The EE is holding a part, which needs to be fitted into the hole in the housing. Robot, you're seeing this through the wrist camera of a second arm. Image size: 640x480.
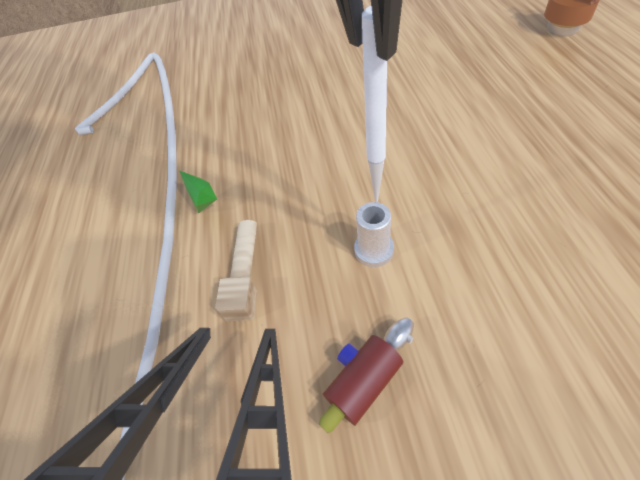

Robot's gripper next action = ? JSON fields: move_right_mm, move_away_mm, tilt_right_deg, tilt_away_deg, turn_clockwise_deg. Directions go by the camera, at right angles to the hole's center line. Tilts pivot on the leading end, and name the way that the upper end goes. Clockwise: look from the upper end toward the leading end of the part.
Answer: {"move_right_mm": -1.4, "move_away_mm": 1.2, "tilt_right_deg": 0, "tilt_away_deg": 0, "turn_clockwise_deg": 0}
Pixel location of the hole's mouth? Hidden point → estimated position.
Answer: (373, 215)
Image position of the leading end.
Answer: (376, 200)
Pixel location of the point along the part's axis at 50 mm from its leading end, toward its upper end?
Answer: (375, 97)
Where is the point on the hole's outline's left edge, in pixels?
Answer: (362, 215)
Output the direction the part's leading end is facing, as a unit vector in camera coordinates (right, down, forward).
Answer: [0.11, 0.58, 0.81]
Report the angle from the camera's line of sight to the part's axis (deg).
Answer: 40.6°
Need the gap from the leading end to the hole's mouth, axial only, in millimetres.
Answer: 11 mm
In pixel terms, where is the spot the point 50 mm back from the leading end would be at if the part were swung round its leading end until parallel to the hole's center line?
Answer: (375, 97)
